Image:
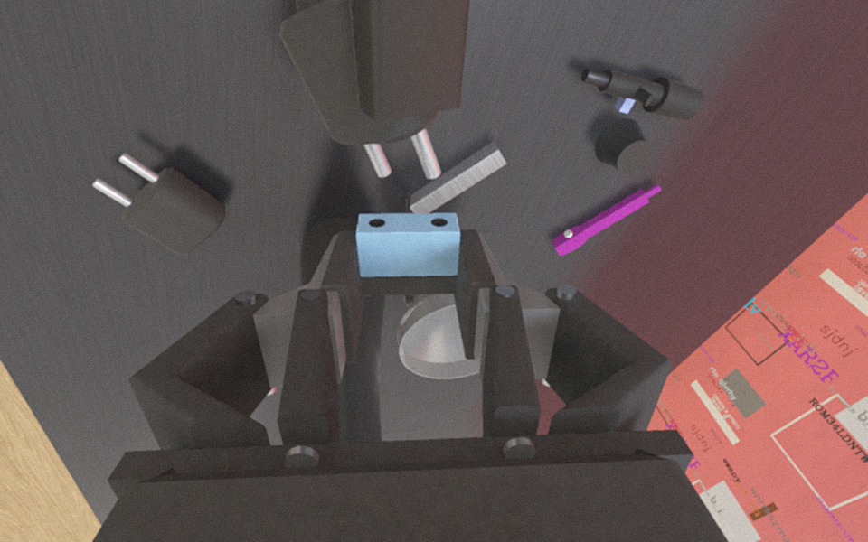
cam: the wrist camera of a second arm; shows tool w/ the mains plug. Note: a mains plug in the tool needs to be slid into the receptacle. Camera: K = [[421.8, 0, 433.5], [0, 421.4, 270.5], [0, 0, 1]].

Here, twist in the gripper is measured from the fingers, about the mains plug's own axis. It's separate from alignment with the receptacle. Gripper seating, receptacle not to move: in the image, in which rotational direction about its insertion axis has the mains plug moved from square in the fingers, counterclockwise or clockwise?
Counterclockwise
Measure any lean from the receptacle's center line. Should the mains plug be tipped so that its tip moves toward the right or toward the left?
Its tip should move toward the left.
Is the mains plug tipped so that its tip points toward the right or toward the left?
Its tip points toward the right.
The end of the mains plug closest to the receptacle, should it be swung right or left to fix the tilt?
It should be swung left.
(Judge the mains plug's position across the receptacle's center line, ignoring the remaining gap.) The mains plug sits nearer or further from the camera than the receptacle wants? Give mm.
Further, 4 mm.
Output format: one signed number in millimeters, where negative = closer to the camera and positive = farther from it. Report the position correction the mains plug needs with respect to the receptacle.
-4
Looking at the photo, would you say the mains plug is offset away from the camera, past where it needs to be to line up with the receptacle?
Yes
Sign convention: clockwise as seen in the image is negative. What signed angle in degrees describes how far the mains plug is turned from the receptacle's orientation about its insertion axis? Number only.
-37
